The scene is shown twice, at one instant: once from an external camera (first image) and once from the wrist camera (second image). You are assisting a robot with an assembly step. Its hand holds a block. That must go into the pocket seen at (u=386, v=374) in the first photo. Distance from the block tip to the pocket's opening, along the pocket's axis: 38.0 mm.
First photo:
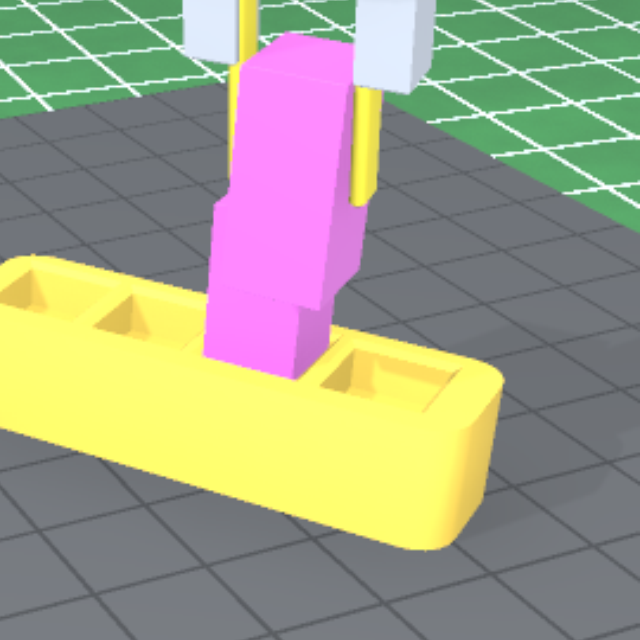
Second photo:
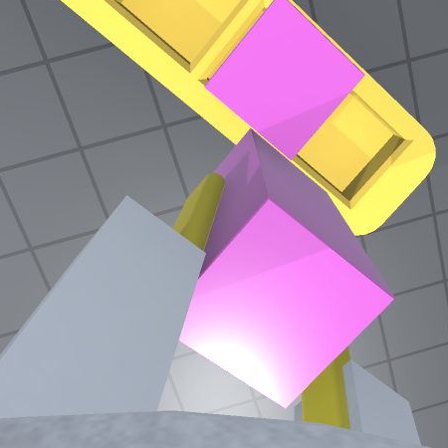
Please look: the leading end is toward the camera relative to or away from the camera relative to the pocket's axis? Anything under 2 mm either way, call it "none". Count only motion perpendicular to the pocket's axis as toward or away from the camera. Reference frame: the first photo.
Toward
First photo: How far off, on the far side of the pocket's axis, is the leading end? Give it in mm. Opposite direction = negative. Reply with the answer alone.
-21.3
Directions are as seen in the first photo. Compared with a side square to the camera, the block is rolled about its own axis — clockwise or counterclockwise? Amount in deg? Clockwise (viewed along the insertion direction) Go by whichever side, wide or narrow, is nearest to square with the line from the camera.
20 degrees clockwise
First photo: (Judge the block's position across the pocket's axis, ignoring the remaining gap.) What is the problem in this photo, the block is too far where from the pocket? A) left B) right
A
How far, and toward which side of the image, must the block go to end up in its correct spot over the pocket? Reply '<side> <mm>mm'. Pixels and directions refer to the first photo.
right 29.7mm
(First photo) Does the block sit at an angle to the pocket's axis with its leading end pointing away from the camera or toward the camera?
Away
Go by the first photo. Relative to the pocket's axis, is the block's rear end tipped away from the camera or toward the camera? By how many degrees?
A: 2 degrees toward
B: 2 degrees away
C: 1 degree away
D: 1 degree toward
A
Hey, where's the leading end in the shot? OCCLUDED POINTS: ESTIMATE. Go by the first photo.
(290, 277)
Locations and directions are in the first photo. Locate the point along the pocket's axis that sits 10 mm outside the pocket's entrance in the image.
(390, 344)
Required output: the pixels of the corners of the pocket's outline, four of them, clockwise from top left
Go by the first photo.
(355, 342), (454, 366), (419, 409), (317, 382)
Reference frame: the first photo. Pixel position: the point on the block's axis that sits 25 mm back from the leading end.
(299, 194)
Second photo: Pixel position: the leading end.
(256, 198)
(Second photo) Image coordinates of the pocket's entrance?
(349, 145)
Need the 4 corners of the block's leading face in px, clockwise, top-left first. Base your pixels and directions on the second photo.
(250, 127), (326, 192), (262, 263), (185, 205)
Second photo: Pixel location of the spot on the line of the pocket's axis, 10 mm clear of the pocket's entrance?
(355, 150)
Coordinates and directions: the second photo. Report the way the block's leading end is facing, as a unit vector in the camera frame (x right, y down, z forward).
[-0.12, -0.33, 0.94]
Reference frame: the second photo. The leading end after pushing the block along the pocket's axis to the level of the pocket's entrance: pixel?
(250, 170)
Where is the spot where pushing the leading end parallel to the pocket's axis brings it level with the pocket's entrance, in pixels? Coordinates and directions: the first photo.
(277, 398)
